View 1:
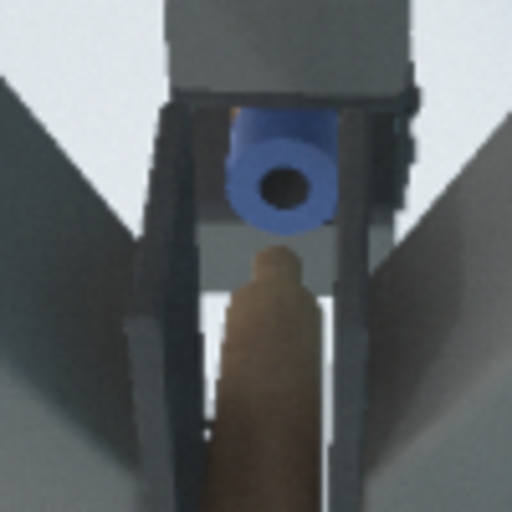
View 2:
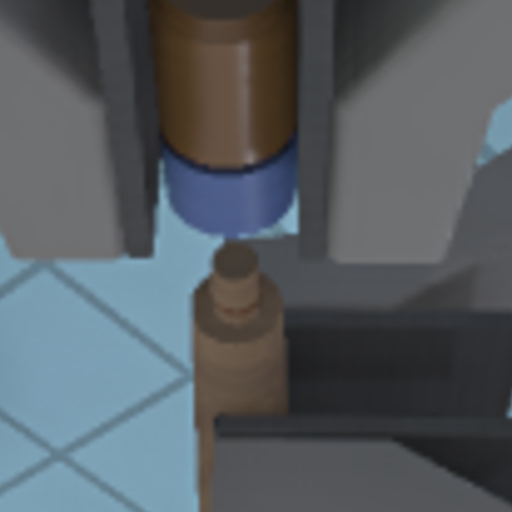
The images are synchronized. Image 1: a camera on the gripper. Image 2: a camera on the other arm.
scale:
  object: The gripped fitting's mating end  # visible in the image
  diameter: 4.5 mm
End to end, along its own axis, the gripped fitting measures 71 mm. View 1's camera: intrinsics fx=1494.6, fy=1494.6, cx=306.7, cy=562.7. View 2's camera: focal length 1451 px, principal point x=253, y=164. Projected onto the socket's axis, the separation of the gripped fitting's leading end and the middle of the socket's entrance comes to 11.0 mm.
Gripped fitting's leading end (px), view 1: x=278, y=263
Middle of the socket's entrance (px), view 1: x=284, y=188
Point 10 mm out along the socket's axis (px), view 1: x=280, y=256
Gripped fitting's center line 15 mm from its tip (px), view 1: x=270, y=379
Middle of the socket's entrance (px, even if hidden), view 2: x=231, y=184
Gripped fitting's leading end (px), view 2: x=234, y=261
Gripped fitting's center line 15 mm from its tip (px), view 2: x=238, y=349
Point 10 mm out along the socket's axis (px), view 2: x=234, y=253
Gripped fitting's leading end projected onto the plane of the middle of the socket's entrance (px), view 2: x=231, y=186
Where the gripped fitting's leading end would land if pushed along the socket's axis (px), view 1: x=283, y=188
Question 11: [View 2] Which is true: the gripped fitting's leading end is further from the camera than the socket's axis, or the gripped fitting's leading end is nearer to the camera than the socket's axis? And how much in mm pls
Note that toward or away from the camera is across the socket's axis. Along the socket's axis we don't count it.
0 mm
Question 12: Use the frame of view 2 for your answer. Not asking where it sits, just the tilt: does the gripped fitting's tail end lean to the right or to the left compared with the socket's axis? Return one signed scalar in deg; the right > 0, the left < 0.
0
